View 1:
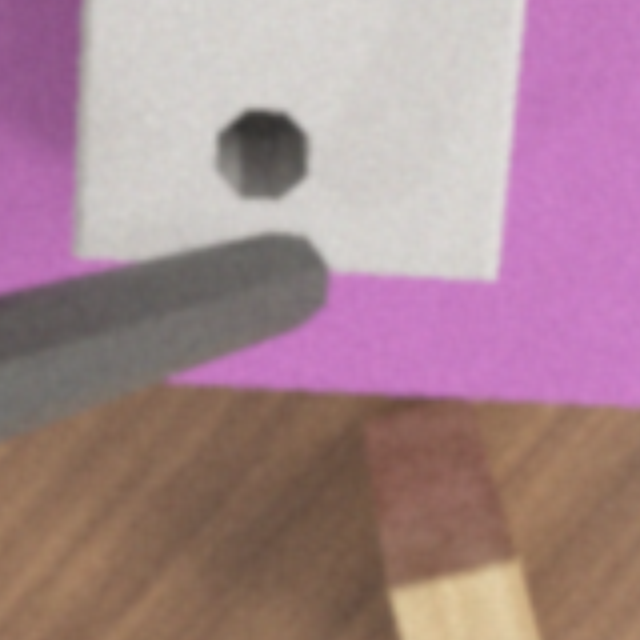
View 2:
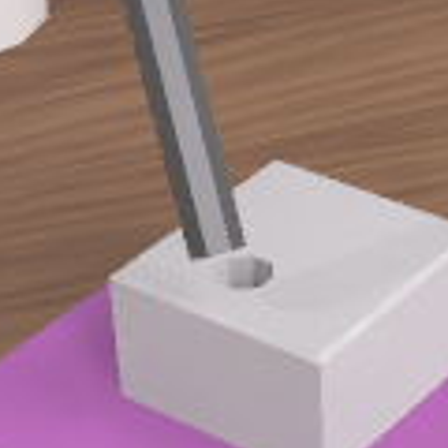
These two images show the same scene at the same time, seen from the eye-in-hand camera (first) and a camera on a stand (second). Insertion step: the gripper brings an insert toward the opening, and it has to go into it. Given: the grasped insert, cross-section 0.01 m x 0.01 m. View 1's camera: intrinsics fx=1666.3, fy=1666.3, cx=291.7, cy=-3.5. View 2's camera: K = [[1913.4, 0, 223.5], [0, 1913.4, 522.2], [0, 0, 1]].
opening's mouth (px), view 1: (263, 154)
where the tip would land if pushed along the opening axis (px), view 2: (221, 304)
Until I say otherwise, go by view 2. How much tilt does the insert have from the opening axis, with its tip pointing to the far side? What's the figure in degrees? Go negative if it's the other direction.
-26.6
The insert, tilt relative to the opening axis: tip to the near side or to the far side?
near side
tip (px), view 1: (285, 279)
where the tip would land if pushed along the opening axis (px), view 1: (283, 241)
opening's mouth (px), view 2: (243, 272)
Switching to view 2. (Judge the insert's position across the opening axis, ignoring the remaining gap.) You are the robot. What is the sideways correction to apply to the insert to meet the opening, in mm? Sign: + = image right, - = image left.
+4.4 mm
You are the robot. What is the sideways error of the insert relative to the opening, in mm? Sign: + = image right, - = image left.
-4.4 mm
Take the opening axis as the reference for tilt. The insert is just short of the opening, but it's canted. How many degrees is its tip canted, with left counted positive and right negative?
-10.8°
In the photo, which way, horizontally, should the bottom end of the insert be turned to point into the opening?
Left
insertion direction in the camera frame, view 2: [0.06, 0.76, 0.65]
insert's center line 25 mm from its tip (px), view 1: (180, 311)
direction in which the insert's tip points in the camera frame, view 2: [0.25, 0.94, 0.24]
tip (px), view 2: (217, 252)
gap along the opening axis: 11.0 mm
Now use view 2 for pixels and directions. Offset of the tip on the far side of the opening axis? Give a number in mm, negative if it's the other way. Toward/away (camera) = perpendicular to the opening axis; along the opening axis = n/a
-9.7
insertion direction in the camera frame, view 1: [-0.03, -0.22, 0.97]
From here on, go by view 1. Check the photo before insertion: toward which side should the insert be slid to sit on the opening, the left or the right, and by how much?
The left, 1.8 mm
